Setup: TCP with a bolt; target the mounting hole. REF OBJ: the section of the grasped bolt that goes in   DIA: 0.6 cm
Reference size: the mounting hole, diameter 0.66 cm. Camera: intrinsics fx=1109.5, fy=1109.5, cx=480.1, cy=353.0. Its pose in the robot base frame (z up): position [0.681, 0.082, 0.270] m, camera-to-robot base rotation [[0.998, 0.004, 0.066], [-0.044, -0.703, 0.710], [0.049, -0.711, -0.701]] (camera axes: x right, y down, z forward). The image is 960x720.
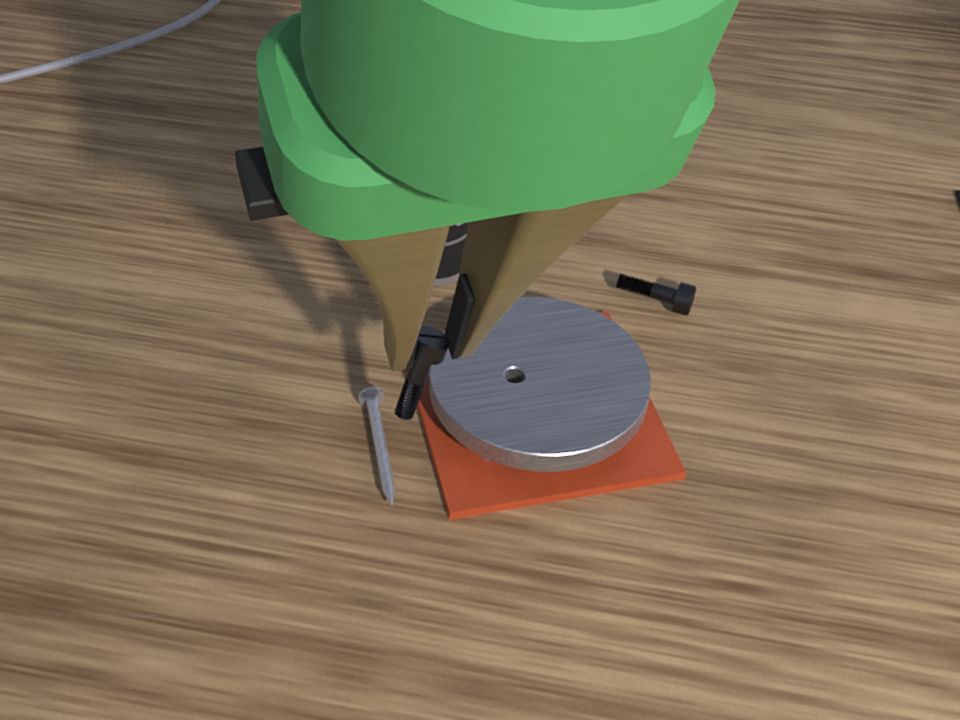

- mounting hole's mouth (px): x=514, y=374
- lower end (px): x=403, y=414
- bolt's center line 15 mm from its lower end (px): x=417, y=373
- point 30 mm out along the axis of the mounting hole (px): x=521, y=304
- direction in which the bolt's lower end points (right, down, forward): [-0.31, 0.81, 0.49]
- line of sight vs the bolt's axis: 56 degrees

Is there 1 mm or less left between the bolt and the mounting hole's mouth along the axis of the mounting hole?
no
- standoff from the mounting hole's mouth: 8.7 mm
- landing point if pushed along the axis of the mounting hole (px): x=403, y=433

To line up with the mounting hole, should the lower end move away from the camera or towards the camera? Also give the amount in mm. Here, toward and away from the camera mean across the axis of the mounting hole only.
27.3 mm away

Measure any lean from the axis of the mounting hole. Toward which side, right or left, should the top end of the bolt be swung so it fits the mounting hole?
left

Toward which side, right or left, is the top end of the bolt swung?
right

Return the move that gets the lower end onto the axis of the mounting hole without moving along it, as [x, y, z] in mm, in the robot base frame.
[35.1, 24.9, 0.0]

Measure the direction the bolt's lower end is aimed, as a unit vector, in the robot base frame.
[-0.27, -0.21, -0.94]

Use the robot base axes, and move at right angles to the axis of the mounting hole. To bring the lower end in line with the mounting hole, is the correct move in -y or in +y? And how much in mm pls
24.9 mm +y

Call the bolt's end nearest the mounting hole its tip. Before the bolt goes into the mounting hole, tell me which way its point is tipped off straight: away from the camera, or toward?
Toward

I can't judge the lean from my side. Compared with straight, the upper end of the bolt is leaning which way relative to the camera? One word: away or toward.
away

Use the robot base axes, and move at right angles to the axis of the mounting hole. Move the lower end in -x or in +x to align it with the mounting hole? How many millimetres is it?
35.1 mm +x

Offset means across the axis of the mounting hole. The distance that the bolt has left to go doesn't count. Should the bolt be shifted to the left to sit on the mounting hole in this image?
No

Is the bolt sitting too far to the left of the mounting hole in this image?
Yes

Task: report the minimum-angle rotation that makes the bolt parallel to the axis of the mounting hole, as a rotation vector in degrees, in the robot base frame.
[12, -16, 0]
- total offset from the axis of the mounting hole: 43.0 mm
